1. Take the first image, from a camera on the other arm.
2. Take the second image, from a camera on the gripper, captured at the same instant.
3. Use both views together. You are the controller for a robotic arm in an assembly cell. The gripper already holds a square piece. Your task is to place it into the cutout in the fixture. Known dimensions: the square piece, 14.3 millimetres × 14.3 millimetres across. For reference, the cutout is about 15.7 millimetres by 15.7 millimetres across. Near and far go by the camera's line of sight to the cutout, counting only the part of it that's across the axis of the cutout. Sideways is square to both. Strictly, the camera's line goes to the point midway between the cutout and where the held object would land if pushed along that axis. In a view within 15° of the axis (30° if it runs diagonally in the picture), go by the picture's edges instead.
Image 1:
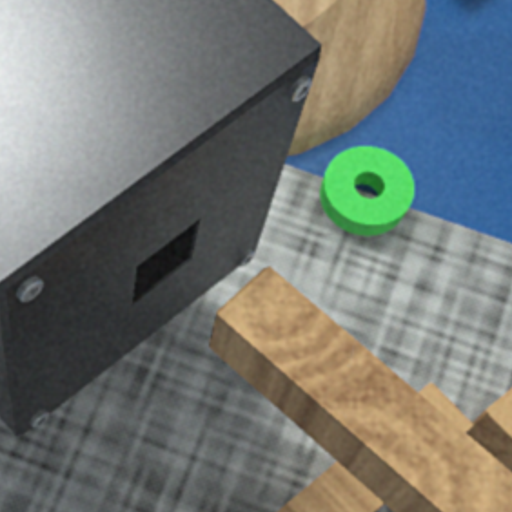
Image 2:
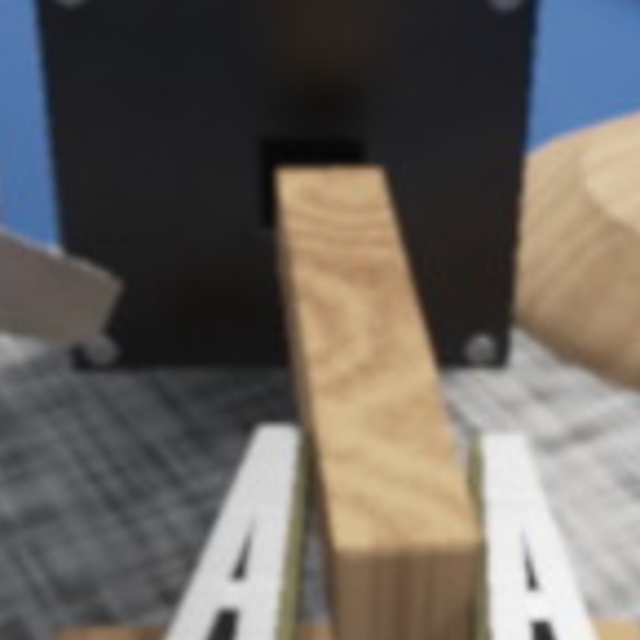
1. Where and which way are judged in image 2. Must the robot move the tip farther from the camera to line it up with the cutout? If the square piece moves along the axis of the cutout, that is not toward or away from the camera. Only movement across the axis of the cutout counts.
Yes

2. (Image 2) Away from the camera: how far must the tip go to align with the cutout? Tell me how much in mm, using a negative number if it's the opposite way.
5.0

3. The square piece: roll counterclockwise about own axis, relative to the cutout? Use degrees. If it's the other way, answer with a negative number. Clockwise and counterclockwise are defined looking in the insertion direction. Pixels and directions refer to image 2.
0

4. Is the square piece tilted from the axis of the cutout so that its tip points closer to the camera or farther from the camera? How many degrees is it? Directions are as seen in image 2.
1 deg farther

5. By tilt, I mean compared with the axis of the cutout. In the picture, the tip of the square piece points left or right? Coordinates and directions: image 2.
left

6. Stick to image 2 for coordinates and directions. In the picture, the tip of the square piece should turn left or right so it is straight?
right
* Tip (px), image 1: (235, 305)
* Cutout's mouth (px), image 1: (165, 262)
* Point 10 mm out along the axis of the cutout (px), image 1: (198, 297)
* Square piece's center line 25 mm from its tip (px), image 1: (333, 390)
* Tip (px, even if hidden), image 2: (328, 213)
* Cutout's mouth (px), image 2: (311, 187)
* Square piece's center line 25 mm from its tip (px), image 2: (346, 301)
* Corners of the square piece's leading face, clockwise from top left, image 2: (282, 173), (374, 171), (372, 251), (283, 255)
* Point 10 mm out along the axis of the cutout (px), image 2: (312, 219)
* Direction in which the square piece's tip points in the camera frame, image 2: [-0.14, -0.54, 0.83]
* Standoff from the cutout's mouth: 17.4 mm
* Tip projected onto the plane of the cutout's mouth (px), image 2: (326, 158)
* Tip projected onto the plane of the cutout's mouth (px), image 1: (176, 243)

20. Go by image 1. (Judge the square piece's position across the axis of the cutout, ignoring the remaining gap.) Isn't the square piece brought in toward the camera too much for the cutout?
Yes

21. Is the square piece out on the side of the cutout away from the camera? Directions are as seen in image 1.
No
